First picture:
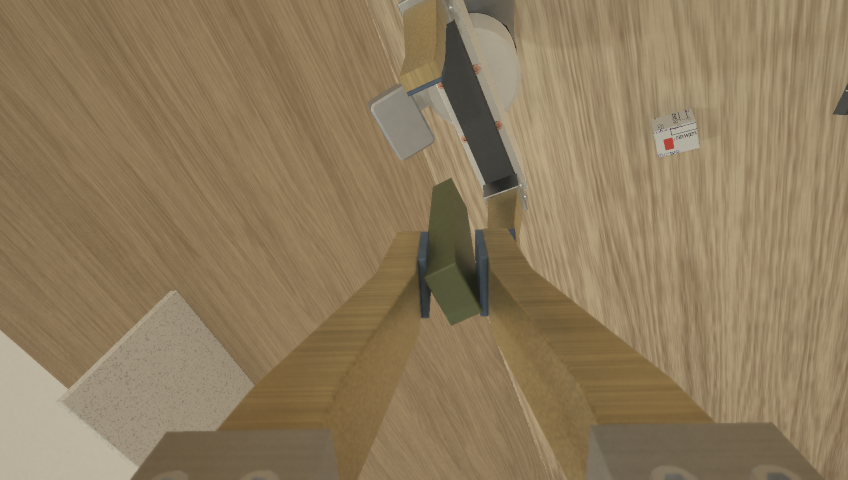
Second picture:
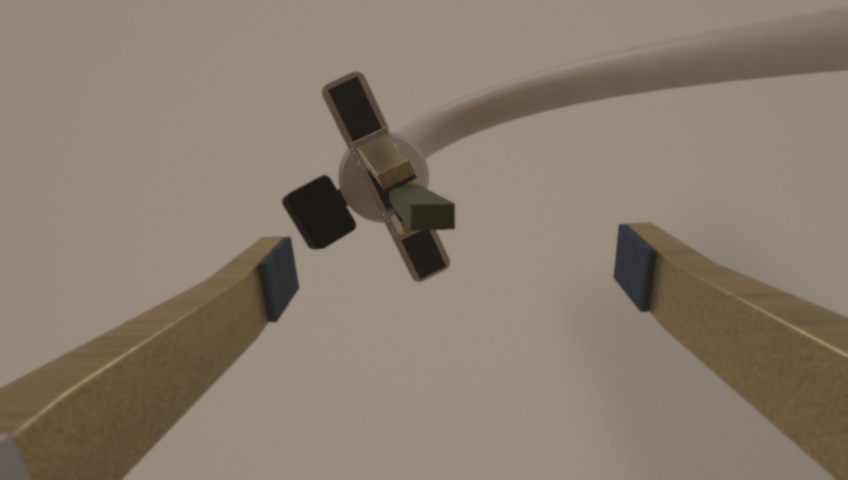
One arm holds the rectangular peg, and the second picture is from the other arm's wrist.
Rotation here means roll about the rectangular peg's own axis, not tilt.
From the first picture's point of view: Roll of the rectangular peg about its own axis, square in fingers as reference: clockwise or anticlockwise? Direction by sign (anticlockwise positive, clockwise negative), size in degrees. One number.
24.9
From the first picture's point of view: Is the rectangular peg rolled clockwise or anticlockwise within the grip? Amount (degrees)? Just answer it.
anticlockwise, 24.9 degrees
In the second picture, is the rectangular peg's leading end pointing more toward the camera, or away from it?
toward
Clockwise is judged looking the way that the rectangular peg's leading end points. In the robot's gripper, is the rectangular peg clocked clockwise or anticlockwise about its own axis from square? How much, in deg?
anticlockwise, 24.9 degrees
